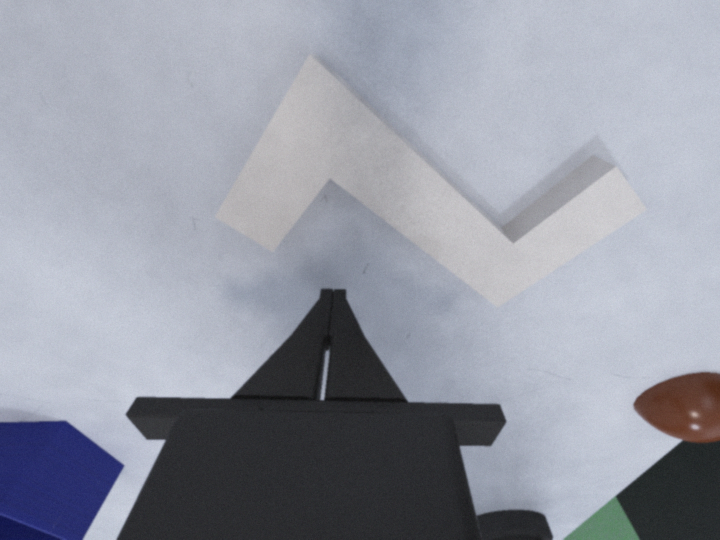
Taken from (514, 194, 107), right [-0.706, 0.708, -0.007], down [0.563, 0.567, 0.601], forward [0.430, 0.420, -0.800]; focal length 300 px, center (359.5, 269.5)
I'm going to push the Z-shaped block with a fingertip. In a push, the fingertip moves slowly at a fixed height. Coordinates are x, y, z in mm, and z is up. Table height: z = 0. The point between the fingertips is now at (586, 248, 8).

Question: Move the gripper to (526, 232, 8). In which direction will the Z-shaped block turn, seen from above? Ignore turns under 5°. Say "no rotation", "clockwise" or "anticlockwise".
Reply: clockwise

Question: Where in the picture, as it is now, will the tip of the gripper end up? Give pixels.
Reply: (416, 175)

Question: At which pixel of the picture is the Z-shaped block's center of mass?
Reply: (424, 205)

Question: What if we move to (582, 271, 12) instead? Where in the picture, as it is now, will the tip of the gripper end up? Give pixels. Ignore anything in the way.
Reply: (375, 325)

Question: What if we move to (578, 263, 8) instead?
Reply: (369, 304)

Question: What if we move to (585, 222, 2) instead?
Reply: (289, 252)

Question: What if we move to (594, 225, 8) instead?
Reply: (279, 277)

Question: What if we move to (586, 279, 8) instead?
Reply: (380, 330)
